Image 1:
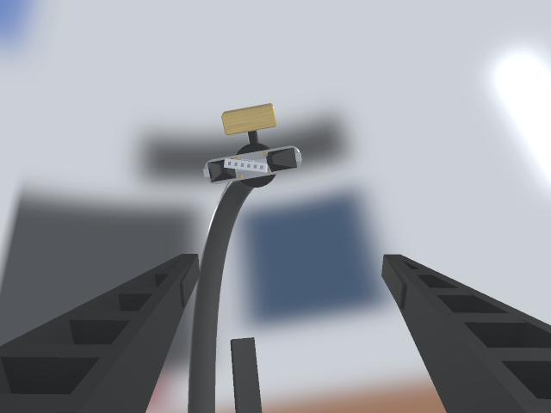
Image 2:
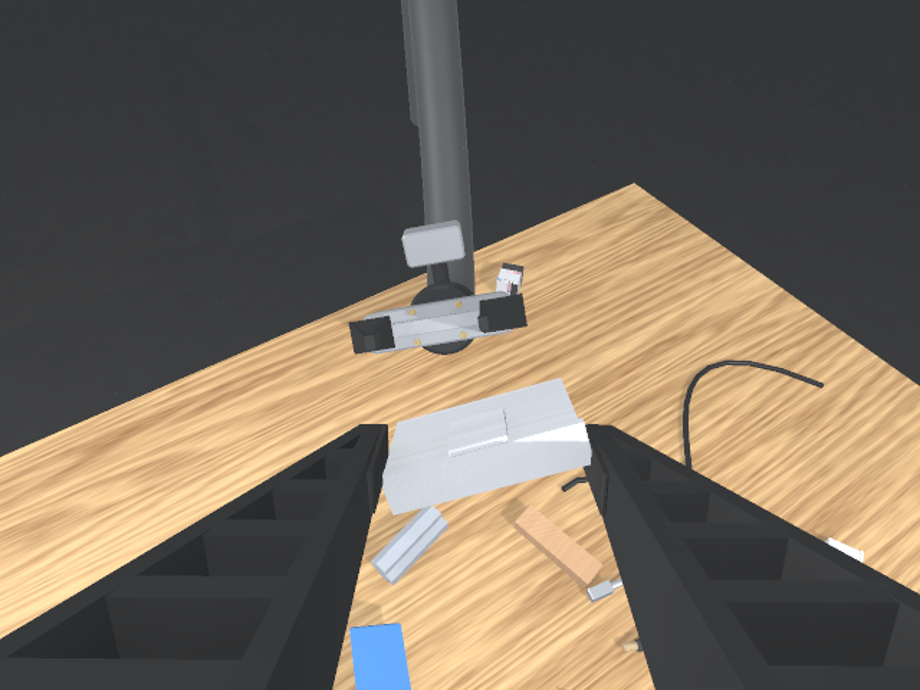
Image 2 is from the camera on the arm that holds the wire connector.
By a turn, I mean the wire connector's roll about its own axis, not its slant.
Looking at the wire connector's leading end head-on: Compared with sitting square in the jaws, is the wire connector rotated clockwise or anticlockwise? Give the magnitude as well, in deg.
clockwise, 17 degrees

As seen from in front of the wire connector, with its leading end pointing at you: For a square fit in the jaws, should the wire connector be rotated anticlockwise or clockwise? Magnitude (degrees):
anticlockwise, 17 degrees

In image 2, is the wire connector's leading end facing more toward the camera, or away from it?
away

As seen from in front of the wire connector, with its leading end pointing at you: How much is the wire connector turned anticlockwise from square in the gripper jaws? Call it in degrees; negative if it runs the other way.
-17

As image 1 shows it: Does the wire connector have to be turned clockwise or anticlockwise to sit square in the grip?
anticlockwise
